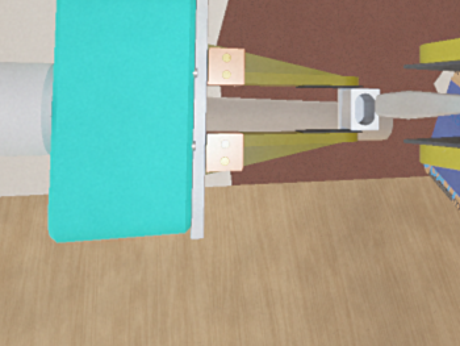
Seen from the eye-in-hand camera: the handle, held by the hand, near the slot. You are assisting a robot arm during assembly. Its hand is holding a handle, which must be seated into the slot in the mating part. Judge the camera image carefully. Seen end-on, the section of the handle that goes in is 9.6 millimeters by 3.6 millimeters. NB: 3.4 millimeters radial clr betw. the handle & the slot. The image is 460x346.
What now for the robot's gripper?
It's lined up and straight, so slide it straight in.
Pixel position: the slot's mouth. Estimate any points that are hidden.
x=365, y=109
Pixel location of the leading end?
x=377, y=105
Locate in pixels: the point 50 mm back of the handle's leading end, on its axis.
x=405, y=104
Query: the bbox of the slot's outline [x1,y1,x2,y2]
[354, 93, 375, 125]
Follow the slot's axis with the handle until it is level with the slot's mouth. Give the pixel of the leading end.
x=367, y=105
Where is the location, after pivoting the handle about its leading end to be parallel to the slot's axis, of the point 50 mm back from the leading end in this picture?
x=406, y=105
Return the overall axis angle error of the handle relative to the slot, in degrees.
0 degrees
